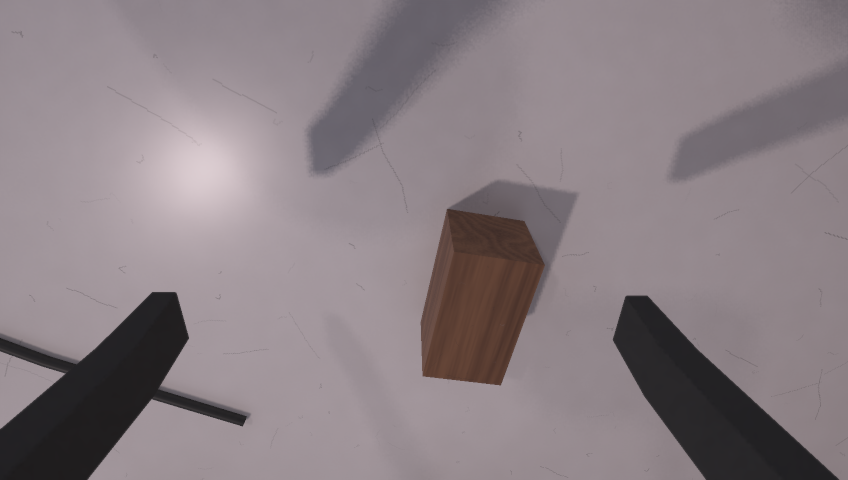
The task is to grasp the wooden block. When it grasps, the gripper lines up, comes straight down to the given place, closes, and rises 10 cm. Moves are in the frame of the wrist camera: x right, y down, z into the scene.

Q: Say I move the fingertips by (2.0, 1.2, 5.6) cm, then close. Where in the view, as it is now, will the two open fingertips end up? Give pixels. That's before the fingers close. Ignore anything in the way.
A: (331, 325) and (609, 327)

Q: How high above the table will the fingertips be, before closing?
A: 0.7 cm

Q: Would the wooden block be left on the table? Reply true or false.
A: false
